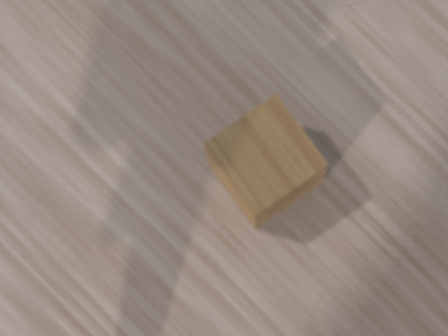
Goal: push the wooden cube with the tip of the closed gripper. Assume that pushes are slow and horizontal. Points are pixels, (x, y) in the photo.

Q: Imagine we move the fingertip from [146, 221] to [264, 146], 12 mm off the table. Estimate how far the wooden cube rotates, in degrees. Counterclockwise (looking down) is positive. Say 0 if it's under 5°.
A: -47
